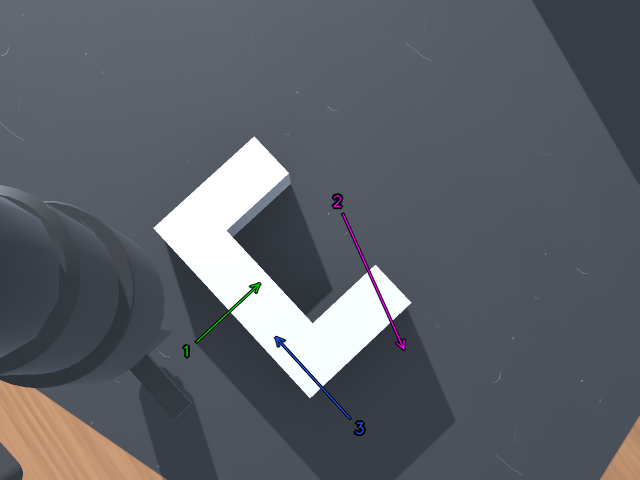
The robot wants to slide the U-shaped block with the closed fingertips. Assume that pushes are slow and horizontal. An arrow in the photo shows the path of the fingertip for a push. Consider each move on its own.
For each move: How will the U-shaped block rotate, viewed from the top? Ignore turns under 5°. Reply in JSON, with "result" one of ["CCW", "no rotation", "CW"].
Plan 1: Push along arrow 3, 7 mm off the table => {"result": "CW"}
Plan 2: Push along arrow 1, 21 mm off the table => {"result": "no rotation"}
